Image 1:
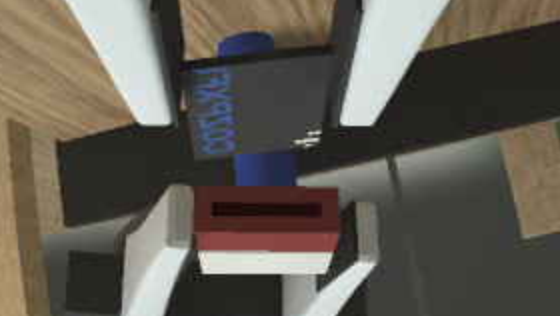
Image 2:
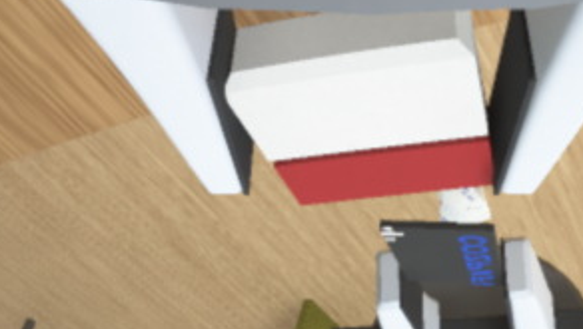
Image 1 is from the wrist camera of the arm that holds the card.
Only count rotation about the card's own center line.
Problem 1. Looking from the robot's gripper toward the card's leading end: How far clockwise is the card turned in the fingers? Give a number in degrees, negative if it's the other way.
-8
